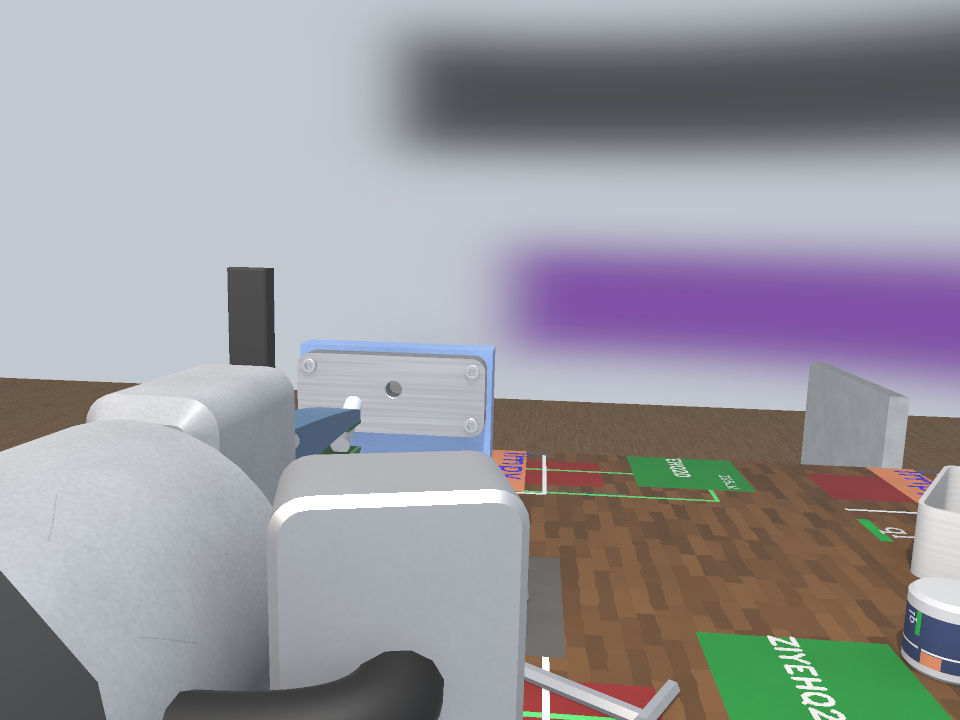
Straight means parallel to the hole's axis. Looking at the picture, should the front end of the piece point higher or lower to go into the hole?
lower
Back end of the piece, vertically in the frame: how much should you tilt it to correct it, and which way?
18°, up
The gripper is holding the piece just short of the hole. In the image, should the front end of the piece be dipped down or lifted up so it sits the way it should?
down
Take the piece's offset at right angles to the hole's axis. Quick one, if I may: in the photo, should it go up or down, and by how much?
Down, 2.8 mm
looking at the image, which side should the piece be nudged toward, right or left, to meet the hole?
right
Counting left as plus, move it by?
-6.5 mm
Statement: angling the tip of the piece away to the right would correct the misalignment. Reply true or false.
true
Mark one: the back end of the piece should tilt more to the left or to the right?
left
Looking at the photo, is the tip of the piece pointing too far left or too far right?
It's pointing too far left.
